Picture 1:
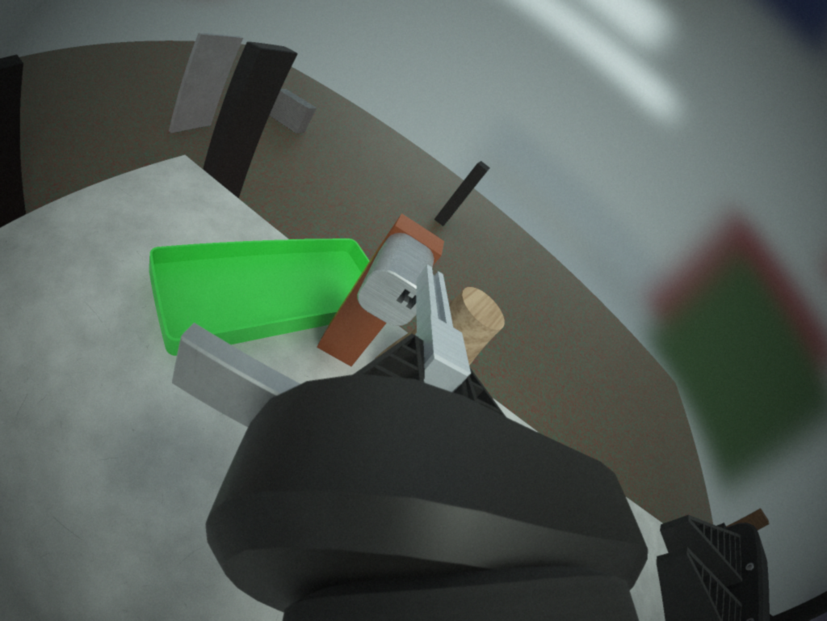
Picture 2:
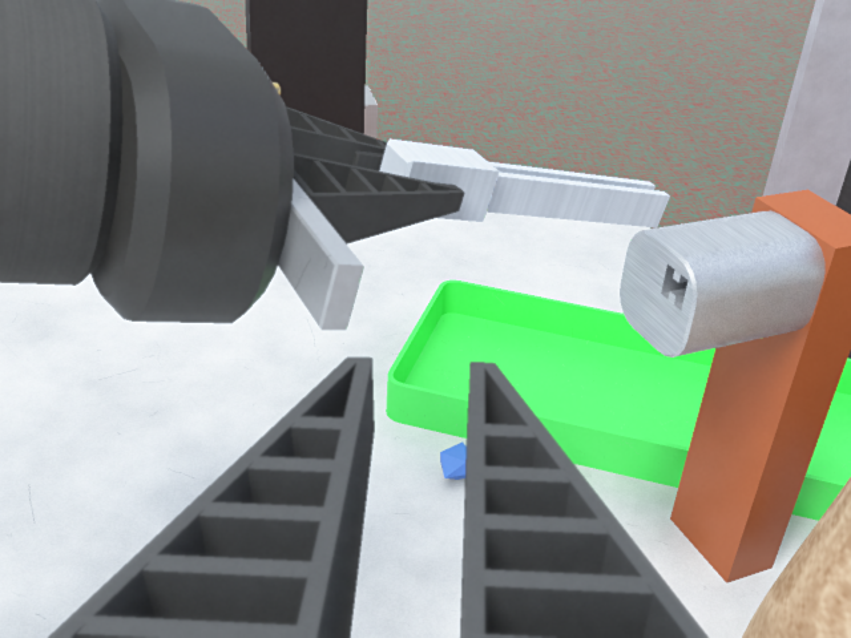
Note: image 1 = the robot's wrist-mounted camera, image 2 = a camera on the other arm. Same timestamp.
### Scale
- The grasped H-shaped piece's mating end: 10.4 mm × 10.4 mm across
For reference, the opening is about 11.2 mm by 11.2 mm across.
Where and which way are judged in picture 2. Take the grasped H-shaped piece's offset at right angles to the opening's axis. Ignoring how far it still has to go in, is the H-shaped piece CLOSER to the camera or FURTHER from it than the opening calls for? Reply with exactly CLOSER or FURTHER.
CLOSER

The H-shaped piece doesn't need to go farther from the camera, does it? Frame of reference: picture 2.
Yes, it does.

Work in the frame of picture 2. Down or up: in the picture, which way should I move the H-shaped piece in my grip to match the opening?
down

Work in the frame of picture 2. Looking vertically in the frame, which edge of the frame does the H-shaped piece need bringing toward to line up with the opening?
The bottom edge

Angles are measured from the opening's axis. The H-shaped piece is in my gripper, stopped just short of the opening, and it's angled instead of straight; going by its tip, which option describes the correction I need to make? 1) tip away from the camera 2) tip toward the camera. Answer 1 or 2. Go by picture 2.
2

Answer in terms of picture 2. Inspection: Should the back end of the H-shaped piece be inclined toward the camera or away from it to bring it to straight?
The back end should be inclined 8.9° away from the camera.

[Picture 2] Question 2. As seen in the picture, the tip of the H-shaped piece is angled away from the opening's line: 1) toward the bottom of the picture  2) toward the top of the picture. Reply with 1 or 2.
1

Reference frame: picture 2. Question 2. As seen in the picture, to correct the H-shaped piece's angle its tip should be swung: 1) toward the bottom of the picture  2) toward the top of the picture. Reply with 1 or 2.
2

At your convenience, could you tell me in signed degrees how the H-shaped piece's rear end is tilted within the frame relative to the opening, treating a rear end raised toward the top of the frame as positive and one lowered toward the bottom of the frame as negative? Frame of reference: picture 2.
+10.3°
